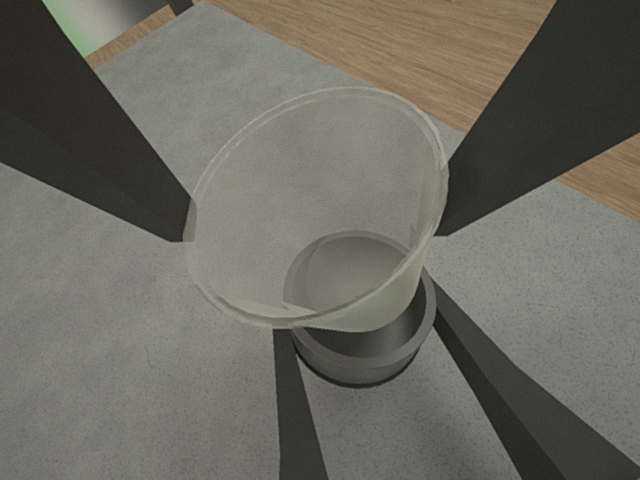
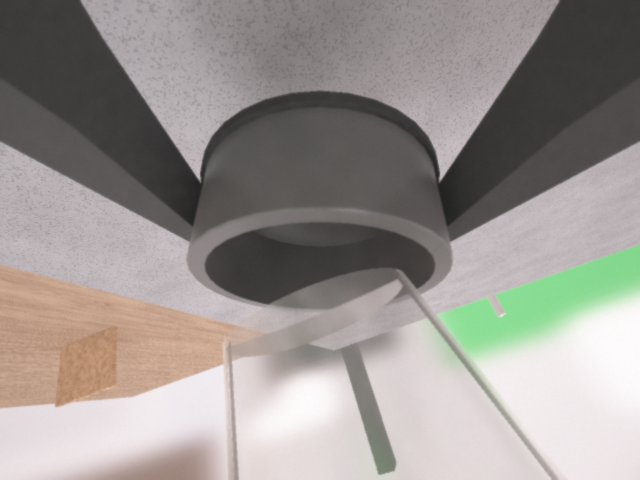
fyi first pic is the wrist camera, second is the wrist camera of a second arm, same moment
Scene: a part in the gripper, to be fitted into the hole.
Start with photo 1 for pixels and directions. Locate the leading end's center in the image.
[358, 272]
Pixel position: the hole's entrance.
[358, 289]
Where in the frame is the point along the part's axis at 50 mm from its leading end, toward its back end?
[317, 214]
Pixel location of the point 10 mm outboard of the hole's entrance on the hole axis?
[360, 279]
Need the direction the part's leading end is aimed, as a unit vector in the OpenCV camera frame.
[0.35, 0.45, 0.82]
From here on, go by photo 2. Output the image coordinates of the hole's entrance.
[319, 279]
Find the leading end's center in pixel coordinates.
[318, 316]
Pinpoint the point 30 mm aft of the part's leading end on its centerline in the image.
[364, 436]
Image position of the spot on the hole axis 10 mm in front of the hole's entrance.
[319, 314]
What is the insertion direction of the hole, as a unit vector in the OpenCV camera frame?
[0.00, -0.88, 0.47]
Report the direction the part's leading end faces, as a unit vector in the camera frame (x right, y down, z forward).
[-0.36, -0.82, 0.45]
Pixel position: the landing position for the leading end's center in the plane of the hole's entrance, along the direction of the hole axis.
[319, 283]
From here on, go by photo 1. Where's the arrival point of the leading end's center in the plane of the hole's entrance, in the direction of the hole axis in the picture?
[356, 283]
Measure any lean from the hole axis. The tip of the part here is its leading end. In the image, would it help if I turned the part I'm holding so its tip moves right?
No
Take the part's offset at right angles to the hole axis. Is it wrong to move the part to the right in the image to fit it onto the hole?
No
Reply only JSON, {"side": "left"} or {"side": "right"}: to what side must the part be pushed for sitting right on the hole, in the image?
{"side": "right"}
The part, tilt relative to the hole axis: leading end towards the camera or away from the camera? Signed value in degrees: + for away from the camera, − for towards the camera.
11
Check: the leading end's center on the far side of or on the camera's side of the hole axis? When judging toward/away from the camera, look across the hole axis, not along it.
Far side
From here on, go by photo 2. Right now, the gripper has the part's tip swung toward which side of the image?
Left
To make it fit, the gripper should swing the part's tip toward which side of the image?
Right
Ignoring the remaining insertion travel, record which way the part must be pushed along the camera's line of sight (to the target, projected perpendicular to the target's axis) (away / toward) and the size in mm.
Toward, 3.4 mm
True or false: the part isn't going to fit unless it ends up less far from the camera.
True
